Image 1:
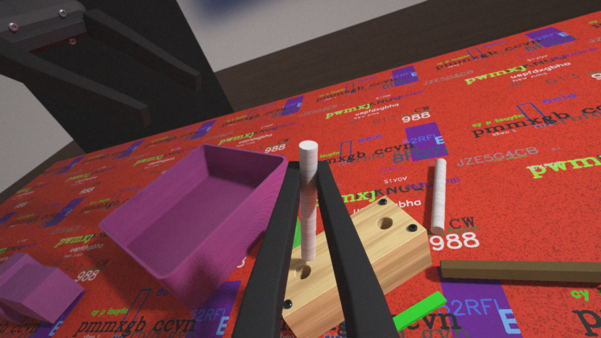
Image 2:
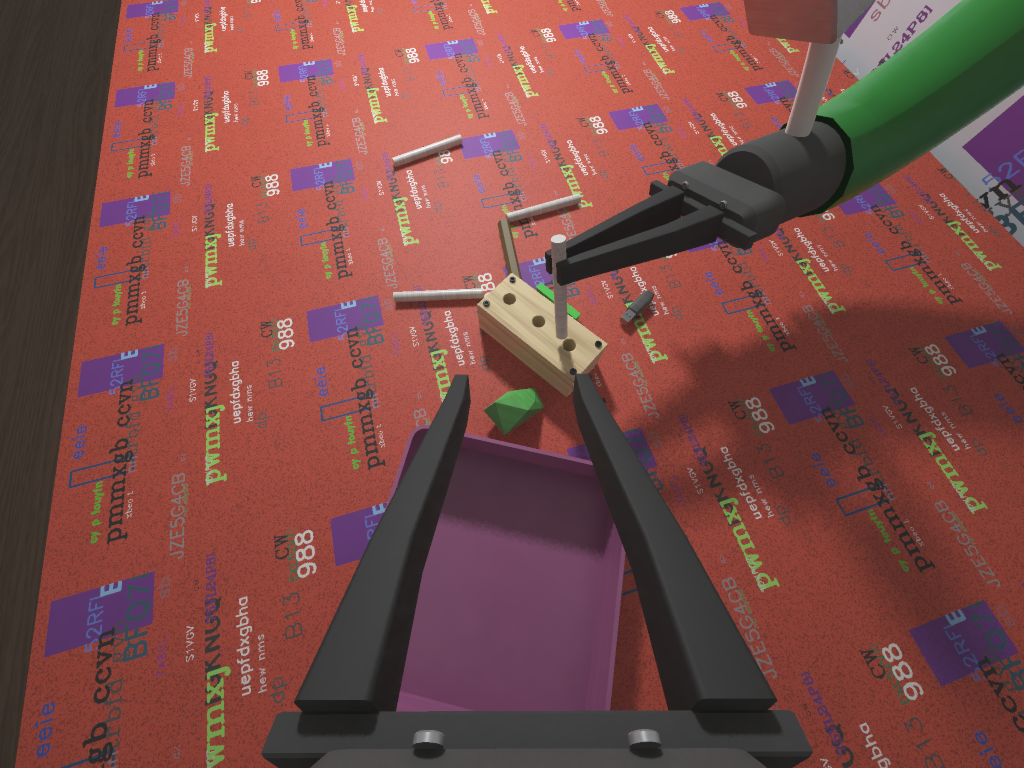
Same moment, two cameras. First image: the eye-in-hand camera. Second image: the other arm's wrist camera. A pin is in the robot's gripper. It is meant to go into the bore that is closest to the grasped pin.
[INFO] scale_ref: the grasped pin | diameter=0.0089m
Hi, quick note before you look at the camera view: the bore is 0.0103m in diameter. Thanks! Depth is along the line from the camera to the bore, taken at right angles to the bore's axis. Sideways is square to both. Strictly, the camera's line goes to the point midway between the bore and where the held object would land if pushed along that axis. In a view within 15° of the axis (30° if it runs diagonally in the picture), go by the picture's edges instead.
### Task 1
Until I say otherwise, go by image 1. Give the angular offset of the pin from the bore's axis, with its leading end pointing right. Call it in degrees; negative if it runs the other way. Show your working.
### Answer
Leading end at [308, 255]
50 mm back along its center line: [308, 192]
If it were straight, that would be at [278, 197]
The difference has a component of 28.6 px right
At about 1.88 px/mm, that's 28.6 / 1.88 = 15.2 mm
Its back end leans asin(15.2 / 50) = 18° that way, so its leading end points left
=> -18
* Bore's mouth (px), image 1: [302, 271]
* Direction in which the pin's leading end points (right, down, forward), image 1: [0.01, 0.83, 0.56]
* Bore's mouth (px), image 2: [569, 345]
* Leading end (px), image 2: [561, 335]
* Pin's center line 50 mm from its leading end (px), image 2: [559, 279]
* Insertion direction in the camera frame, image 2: [-0.02, 0.37, 0.93]
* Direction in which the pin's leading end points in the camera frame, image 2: [0.13, 0.62, 0.78]
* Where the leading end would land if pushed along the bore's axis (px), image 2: [560, 340]
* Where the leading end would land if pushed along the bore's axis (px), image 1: [312, 263]
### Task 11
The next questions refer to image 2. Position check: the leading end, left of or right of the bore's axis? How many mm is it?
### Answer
Left, 7.7 mm
